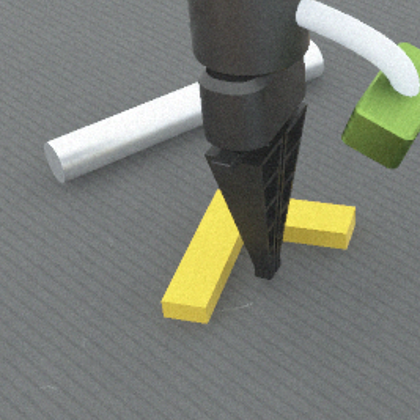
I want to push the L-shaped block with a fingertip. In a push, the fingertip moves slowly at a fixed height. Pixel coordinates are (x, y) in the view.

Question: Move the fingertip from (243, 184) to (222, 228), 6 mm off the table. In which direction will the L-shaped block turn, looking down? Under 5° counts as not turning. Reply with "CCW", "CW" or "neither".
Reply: CCW
